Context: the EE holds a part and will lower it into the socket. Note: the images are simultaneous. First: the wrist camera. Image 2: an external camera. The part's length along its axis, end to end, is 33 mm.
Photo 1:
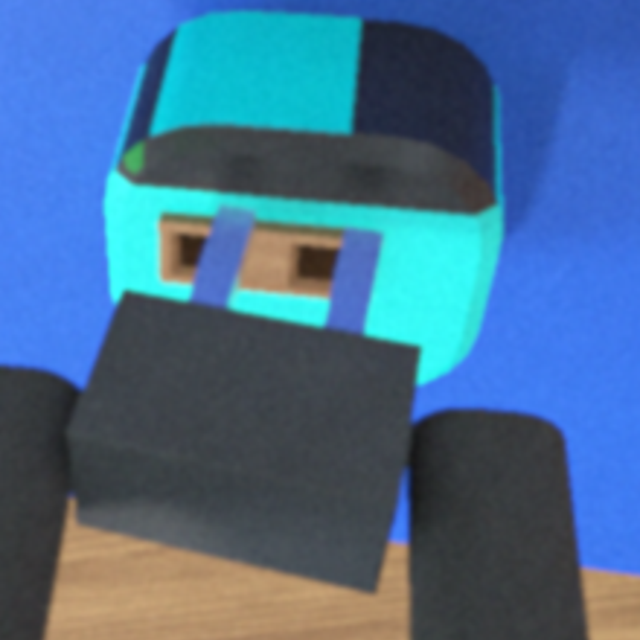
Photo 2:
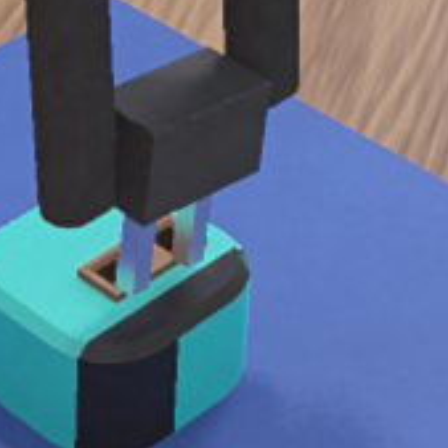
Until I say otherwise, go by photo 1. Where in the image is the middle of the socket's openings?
(260, 262)

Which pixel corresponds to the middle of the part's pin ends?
(299, 231)

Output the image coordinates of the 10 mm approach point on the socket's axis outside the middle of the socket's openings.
(249, 336)

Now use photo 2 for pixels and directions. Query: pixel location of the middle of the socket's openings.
(143, 252)

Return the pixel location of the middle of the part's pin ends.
(160, 272)

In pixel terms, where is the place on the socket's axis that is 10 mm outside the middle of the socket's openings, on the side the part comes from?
(145, 200)

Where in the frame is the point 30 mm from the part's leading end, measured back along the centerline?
(180, 104)

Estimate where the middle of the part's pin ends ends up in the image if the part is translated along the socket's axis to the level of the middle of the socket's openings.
(159, 284)

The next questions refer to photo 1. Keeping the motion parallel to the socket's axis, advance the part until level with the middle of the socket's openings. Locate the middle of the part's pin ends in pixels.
(301, 216)

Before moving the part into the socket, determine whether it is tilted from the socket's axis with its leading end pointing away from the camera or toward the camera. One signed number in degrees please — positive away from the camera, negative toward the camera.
0

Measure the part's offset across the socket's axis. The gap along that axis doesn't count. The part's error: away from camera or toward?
Toward the camera.

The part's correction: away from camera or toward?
Away from the camera.

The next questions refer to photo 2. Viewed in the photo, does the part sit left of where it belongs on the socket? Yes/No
No
